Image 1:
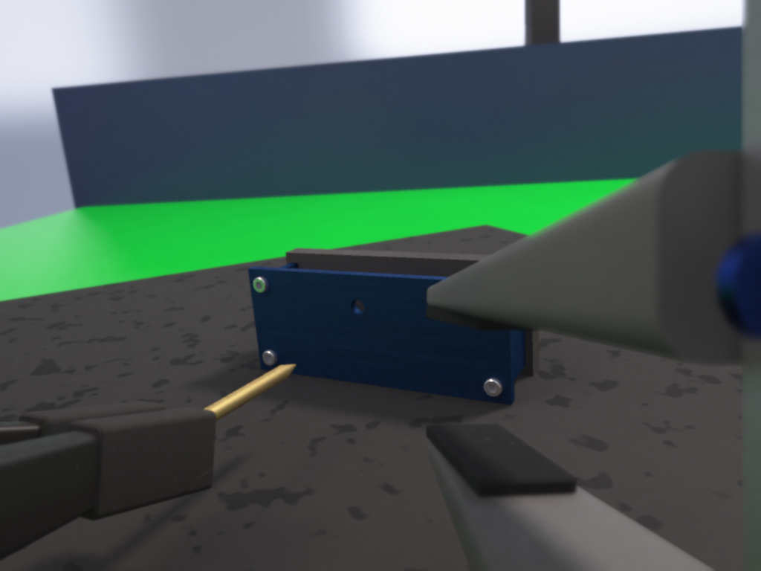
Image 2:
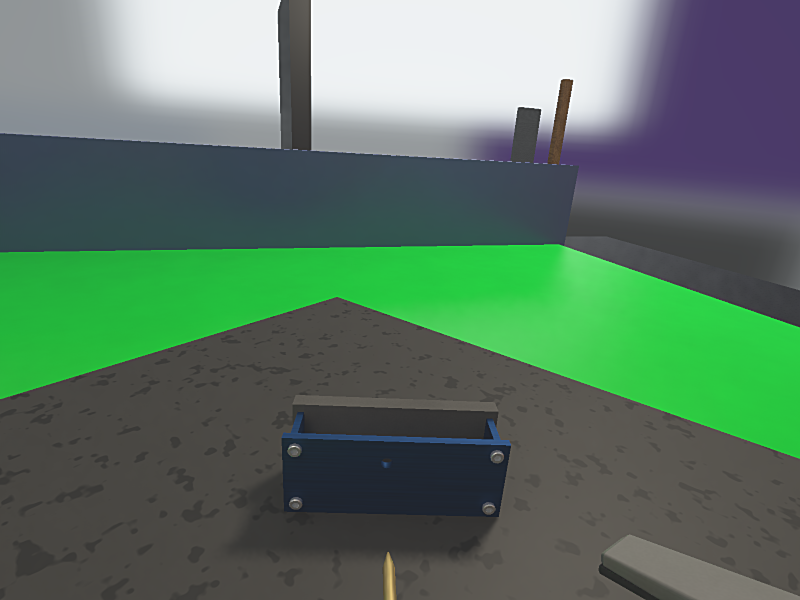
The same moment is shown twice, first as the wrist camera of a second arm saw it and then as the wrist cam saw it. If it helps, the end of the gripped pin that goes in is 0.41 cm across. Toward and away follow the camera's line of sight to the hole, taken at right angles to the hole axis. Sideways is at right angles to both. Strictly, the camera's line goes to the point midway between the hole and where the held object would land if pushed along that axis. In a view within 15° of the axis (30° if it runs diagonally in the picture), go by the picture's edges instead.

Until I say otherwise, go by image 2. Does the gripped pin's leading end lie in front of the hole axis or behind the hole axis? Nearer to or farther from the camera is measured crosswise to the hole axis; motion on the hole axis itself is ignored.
behind
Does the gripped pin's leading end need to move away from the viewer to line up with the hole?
no
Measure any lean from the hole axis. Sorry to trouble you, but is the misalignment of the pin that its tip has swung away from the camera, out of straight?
Yes
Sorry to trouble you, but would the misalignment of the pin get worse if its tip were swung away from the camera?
Yes
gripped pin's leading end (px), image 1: [295, 365]
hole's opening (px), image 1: [357, 307]
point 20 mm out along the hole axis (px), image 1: [325, 326]
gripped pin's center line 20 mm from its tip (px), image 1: [252, 390]
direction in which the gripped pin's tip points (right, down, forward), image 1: [0.43, -0.22, 0.88]
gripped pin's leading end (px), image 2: [388, 552]
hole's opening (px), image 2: [386, 463]
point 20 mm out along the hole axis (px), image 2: [386, 499]
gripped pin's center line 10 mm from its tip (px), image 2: [389, 578]
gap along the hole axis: 39 mm
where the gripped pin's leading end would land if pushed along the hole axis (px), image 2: [387, 473]
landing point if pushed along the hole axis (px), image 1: [360, 322]
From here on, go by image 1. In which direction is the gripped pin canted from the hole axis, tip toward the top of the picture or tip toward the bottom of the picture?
down
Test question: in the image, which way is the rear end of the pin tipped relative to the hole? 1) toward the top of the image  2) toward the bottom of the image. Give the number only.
1
